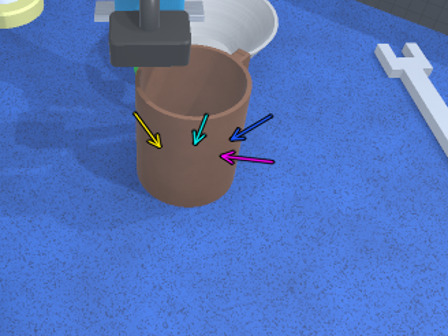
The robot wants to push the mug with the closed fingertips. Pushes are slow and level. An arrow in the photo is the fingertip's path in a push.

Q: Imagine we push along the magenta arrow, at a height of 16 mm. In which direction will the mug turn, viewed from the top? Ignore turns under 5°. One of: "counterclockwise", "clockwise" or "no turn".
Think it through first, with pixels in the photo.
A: The push goes from [272, 162] to [222, 156].
In the photo, it goes mostly left.
The center of mass is at [192, 129]. Projected to the push's height, it's at [190, 152].
The push's line passes through the center of mass.
Pushing left, through the center of mass, slides it with almost no turn.
Answer: no turn
